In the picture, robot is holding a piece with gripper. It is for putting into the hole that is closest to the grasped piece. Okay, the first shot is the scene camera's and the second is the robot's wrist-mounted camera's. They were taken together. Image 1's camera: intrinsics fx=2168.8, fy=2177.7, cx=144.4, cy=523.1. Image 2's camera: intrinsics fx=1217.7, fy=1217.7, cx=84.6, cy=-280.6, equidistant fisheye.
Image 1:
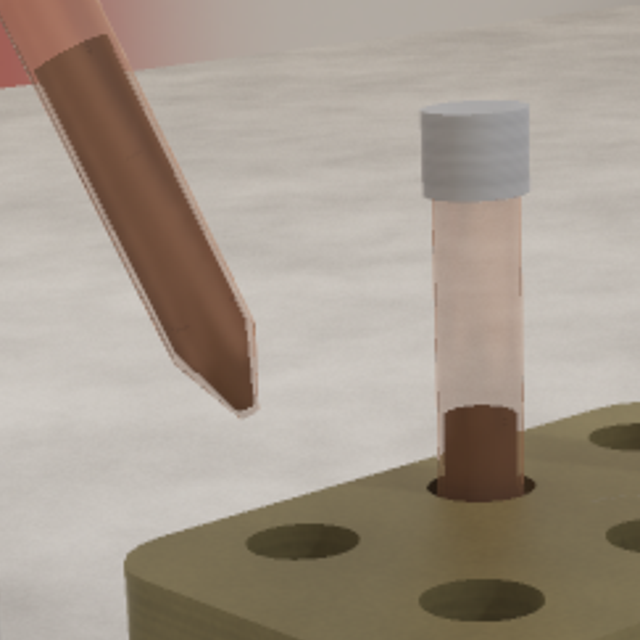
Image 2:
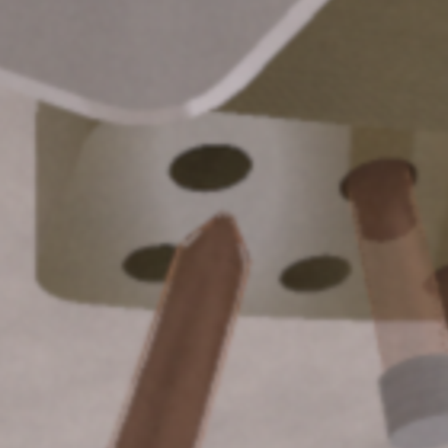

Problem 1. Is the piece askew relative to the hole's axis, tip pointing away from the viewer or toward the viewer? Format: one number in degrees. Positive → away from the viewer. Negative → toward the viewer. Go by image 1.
5

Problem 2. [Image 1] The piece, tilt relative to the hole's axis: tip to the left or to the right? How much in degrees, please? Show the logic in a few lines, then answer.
Tip at (248, 413)
30 mm back along its center line: (125, 163)
If it were straight, that would be at (234, 130)
The difference has a component of 110.0 px to the left
At about 9.71 px/mm, that's 110.0 / 9.71 = 11.3 mm
Its tail end leans asin(11.3 / 30) = 22° that way, so its tip points to the right
Answer: Right, 22°

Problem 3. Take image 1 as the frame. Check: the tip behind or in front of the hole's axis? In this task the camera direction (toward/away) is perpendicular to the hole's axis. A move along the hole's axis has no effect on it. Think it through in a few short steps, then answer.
Image 1: tip at (248, 413), hole at (302, 541)
Image 2: tip at (225, 217), hole at (210, 168)
Let g be the gap along the axis, d the offset away from image 1's camera, and s the offset to the right in image 1
s ≈ -5.1 mm
In image 1 it looks 14.0 mm out along the axis: 0.95 g + 0.31 d = 14.0
In image 2 it looks 1.3 mm across the axis (right is positive): 0.87 d + 0.5 s = 1.3
Solving: g = 13.3 mm, d = 4.4 mm
Answer: Behind
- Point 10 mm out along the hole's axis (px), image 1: (298, 451)
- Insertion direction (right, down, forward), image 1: [0.06, 0.95, 0.30]
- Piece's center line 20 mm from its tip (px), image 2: (195, 318)
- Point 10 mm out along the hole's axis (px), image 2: (216, 224)
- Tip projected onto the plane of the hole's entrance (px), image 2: (216, 140)
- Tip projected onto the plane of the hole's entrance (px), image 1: (254, 531)

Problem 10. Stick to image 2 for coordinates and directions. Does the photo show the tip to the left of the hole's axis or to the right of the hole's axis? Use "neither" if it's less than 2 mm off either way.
neither

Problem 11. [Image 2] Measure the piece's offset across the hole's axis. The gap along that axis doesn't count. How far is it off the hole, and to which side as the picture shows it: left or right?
1.3 mm to the right

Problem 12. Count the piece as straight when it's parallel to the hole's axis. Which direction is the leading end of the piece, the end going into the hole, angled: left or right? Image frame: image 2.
right
